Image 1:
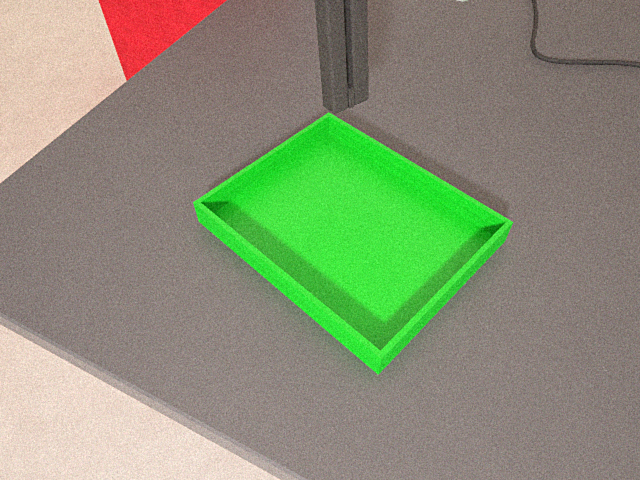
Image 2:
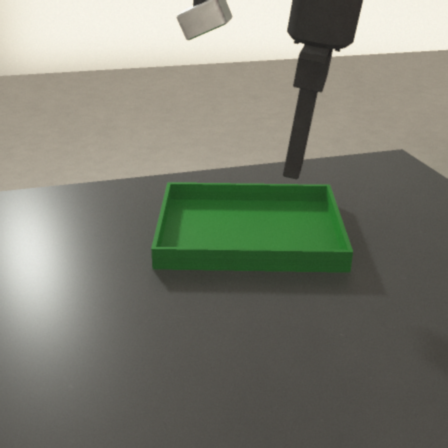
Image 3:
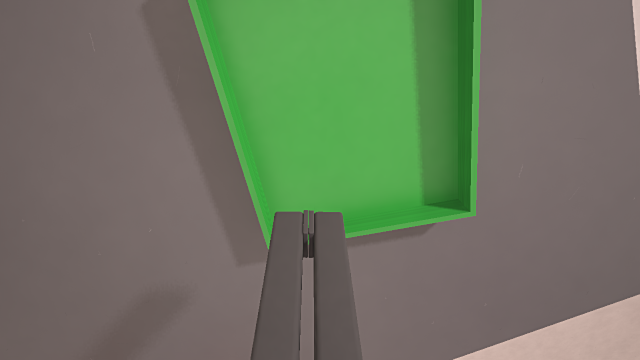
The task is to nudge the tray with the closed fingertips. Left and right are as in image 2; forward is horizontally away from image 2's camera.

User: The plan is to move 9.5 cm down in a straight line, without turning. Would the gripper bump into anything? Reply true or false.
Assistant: true
